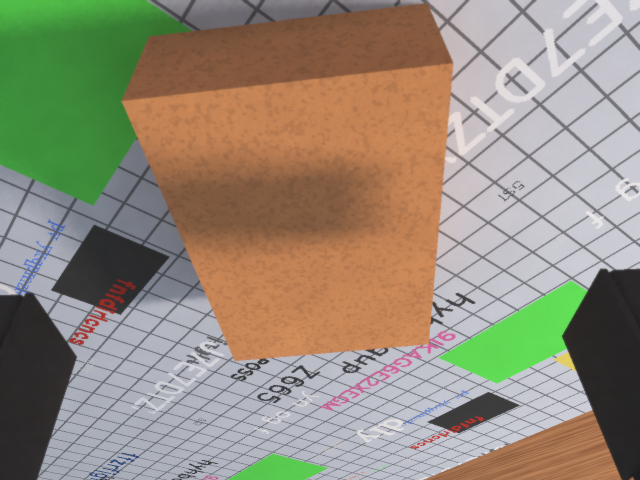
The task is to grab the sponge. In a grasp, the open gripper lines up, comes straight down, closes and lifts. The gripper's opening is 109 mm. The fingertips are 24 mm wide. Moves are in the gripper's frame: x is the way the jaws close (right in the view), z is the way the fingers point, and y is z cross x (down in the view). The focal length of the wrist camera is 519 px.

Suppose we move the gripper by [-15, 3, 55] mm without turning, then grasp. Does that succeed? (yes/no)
yes
